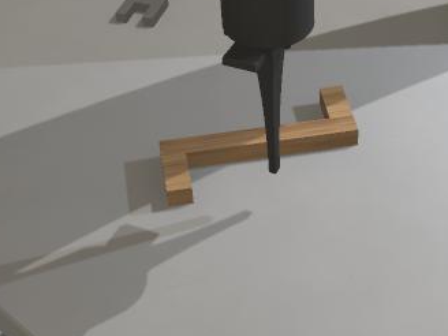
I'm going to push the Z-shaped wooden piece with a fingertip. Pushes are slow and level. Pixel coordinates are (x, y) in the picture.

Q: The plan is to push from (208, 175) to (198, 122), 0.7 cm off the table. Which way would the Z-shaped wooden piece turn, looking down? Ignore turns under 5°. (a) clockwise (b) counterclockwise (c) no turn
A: a
